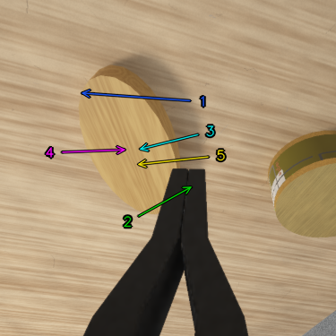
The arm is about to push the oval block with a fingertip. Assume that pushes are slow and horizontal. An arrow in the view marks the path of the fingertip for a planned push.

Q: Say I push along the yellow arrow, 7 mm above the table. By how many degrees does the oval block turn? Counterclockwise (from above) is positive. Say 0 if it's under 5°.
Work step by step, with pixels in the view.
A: The push goes from [208, 156] to [138, 164].
In the view, it goes mostly left.
The center of mass is at [136, 151].
The push's line passes below the center of mass.
Pushing left, below the center of mass, turns it clockwise.
Answer: -17
